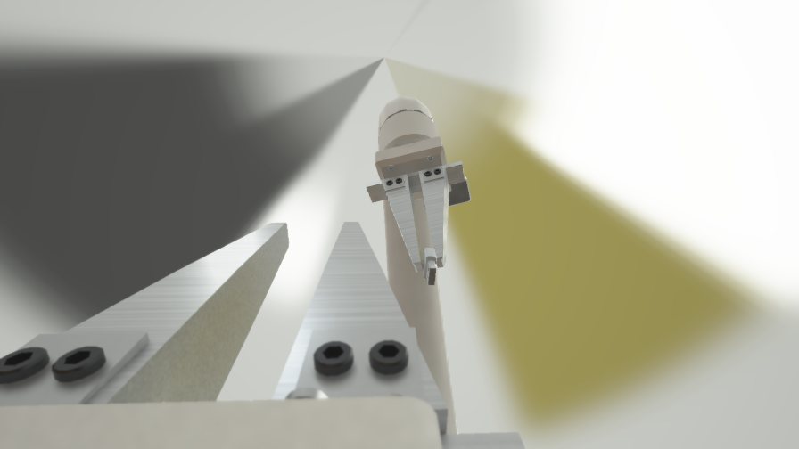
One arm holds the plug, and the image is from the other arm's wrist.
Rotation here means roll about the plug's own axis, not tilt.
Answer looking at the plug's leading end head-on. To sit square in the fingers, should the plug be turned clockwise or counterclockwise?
Counterclockwise
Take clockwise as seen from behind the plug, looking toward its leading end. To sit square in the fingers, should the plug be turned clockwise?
Yes
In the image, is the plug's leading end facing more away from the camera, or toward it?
Toward
